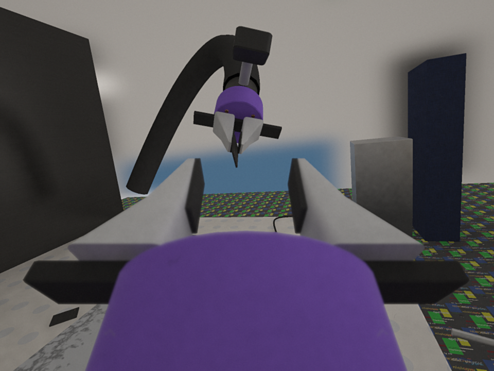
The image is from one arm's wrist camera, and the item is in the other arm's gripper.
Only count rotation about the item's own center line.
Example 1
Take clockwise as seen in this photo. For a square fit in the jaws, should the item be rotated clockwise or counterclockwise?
clockwise
